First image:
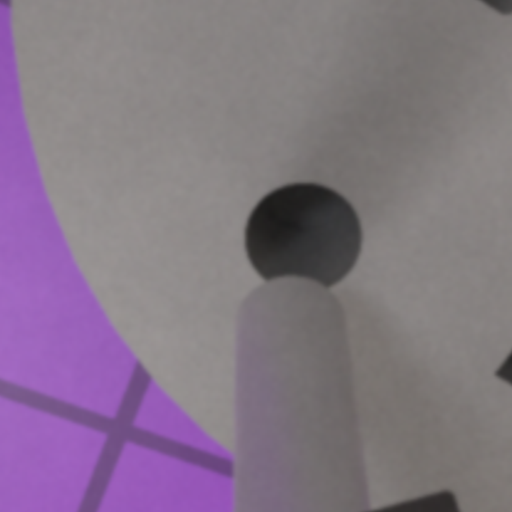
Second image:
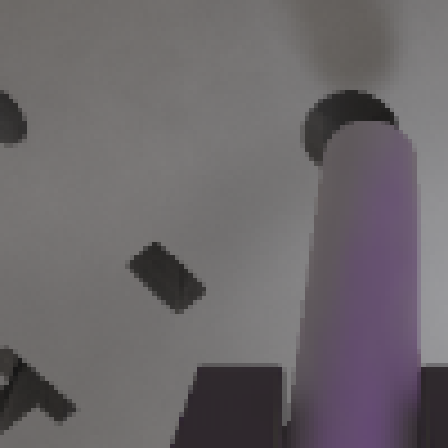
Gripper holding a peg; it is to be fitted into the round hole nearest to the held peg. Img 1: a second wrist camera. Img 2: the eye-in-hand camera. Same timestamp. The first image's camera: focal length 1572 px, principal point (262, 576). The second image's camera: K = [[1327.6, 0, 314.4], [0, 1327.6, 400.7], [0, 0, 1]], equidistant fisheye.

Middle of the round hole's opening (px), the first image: (303, 239)
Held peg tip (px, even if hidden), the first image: (290, 321)
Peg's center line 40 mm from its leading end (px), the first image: (301, 497)
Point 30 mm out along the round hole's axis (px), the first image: (303, 348)
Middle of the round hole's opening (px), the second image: (350, 135)
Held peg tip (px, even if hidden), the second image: (369, 158)
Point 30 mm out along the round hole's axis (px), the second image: (350, 226)
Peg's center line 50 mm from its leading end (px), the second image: (358, 352)
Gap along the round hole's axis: 1.54 cm
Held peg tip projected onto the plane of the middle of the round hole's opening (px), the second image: (368, 115)
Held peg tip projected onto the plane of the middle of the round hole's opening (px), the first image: (291, 268)

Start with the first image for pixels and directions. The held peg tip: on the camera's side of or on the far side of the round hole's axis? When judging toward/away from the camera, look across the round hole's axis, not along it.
Far side

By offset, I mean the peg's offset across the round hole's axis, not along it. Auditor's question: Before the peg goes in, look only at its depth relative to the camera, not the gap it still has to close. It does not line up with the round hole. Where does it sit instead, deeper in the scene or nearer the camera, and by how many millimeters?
Deeper in the scene, 3.9 mm

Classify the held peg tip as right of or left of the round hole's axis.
Left

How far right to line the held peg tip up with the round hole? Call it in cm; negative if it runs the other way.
0.15

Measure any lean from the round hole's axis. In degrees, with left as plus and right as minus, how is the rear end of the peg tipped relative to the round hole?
-2°

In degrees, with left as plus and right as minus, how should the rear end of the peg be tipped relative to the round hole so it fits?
+2°

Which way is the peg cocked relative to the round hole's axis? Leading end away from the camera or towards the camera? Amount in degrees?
Away, 1°

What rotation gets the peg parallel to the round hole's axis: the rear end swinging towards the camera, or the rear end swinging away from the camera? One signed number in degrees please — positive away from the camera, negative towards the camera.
1
